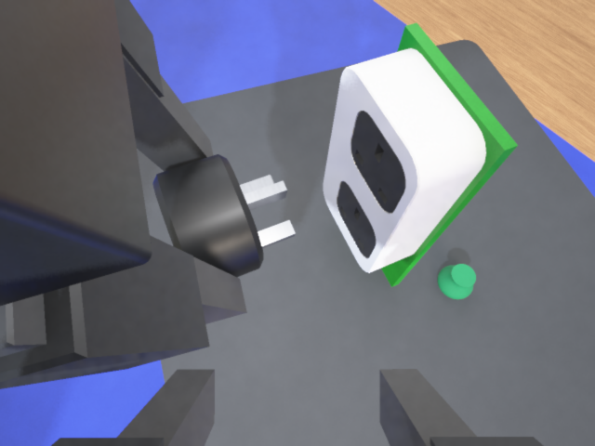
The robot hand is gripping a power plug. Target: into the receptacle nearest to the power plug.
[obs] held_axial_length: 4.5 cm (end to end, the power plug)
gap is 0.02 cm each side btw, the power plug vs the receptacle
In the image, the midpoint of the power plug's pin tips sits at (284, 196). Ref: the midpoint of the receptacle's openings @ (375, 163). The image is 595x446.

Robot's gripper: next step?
Twist the power plug 8.7° counterclockwise, as seen from its rear end. Then slide it straight in.
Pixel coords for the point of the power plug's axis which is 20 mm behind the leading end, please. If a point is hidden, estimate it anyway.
(237, 213)
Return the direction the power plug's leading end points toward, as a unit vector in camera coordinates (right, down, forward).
[0.91, -0.35, 0.20]
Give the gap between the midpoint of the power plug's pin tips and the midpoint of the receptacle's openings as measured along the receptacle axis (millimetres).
42 mm
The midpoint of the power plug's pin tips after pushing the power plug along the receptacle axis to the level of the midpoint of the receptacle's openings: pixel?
(375, 163)
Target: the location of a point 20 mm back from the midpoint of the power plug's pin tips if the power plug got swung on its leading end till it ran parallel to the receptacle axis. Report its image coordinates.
(237, 213)
